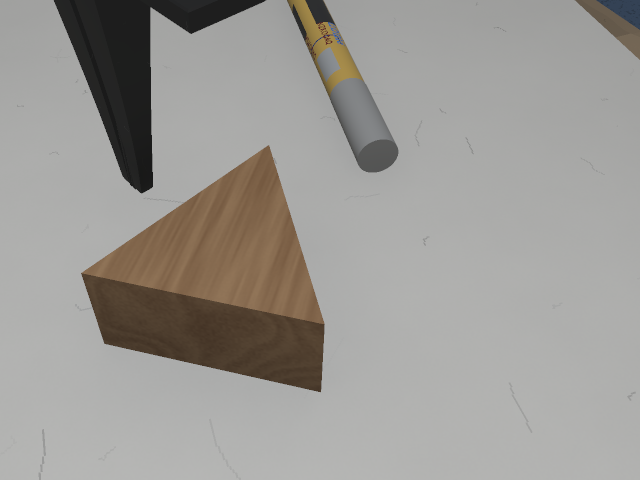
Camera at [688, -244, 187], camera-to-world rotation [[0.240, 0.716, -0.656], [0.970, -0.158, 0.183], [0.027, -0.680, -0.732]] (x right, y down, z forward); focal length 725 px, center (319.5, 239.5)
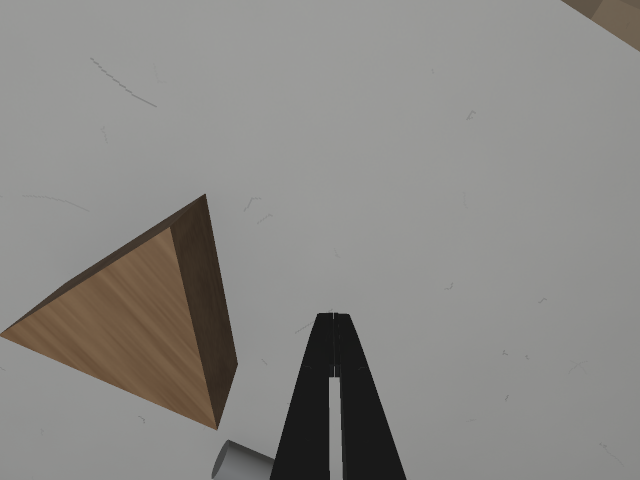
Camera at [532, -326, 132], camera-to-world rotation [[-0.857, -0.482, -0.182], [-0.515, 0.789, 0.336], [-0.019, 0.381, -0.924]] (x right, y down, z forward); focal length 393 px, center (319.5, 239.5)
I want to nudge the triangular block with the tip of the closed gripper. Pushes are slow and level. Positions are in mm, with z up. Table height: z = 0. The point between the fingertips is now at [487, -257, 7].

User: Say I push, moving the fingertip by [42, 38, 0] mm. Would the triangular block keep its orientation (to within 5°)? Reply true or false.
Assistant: false
